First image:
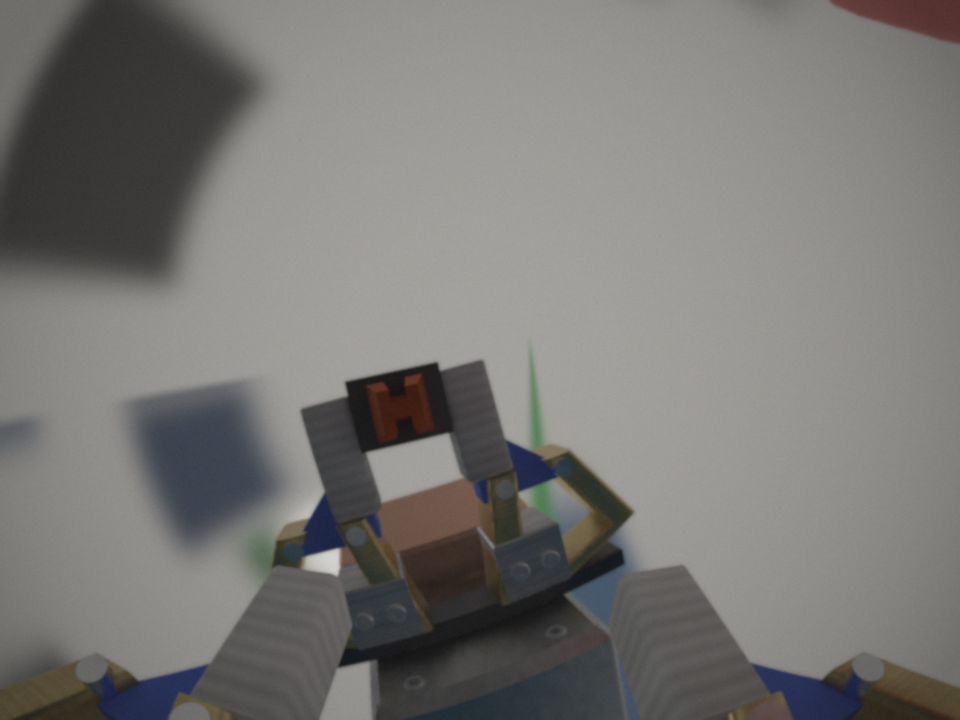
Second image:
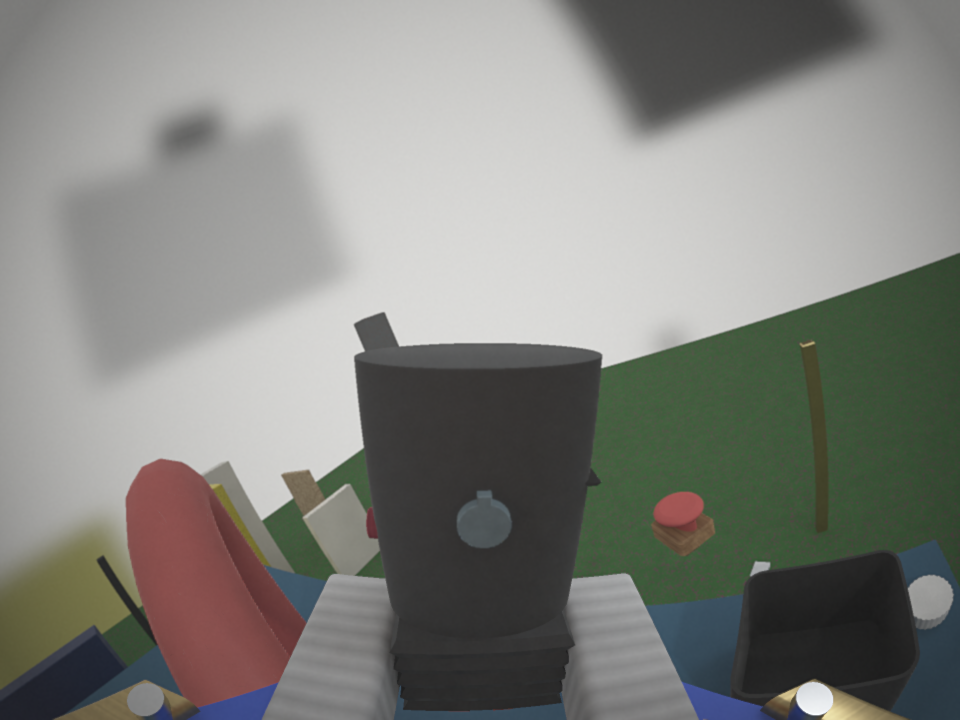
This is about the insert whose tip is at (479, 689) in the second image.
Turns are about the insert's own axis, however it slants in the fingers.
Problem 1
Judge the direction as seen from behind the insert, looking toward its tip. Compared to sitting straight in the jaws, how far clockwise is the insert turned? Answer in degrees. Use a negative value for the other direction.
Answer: -2.9
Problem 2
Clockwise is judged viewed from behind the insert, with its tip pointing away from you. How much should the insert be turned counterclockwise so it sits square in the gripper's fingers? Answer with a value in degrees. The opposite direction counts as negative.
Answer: -2.9
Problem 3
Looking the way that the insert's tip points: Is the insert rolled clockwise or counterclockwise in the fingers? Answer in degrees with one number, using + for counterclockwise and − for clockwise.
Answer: +2.9
